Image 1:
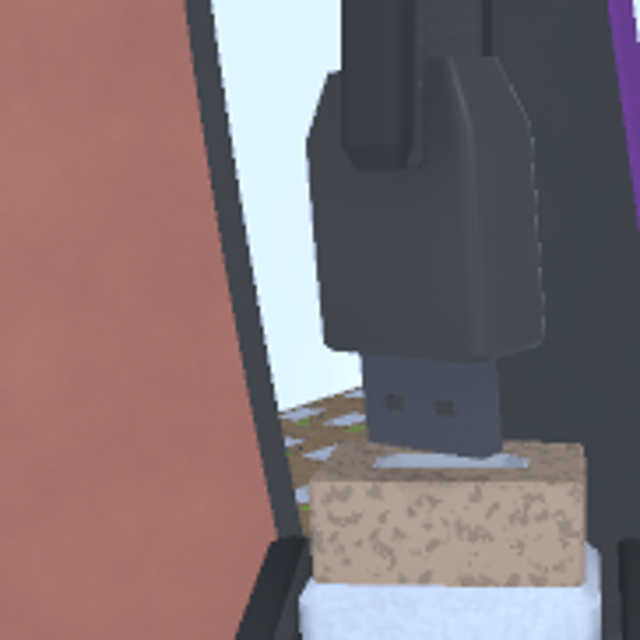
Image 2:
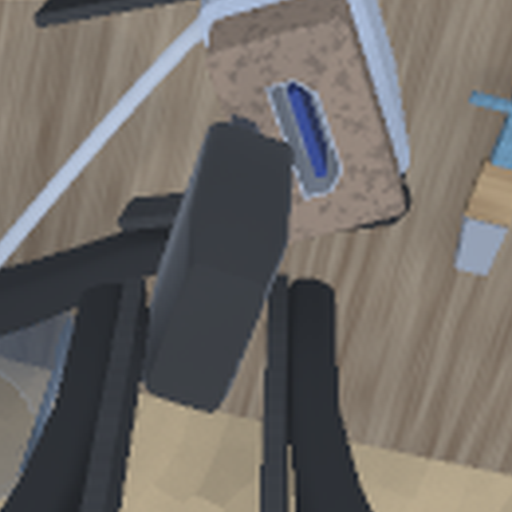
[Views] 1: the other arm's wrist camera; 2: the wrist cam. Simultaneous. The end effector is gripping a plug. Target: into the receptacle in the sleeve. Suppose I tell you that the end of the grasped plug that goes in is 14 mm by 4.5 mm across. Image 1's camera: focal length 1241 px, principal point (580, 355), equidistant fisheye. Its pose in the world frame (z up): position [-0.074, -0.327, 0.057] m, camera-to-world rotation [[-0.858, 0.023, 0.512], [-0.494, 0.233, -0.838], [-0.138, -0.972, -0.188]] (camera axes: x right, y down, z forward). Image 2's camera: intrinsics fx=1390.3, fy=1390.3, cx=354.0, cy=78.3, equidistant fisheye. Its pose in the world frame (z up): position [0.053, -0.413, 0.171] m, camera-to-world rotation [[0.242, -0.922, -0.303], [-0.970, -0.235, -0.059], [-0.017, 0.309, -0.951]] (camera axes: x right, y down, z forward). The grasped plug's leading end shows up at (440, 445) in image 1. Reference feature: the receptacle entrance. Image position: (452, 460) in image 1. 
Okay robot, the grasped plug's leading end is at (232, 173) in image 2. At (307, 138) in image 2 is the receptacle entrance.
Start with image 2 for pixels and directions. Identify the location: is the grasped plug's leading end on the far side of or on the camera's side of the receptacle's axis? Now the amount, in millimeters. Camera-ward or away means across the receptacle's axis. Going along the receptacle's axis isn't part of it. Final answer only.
2.7 mm to the far side

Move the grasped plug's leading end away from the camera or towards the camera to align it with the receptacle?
Towards

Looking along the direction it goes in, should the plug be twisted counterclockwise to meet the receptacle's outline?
Yes.

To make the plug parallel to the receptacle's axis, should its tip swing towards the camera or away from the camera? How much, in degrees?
3° towards

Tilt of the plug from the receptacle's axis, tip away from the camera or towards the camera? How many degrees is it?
3° away

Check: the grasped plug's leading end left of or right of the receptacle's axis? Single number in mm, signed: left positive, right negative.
+8.3

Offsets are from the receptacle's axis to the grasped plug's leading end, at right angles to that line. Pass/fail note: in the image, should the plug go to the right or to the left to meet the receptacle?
To the right
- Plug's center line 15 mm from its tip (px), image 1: (425, 280)
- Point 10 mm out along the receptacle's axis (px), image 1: (450, 359)
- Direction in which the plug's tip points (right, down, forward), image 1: [0.06, 0.98, 0.19]
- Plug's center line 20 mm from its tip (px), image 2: (216, 263)
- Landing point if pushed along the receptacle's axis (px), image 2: (233, 157)
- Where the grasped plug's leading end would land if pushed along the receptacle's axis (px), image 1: (441, 485)

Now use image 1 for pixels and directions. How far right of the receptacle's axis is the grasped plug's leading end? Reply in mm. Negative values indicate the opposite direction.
-1.1

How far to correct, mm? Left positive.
-1.1 mm
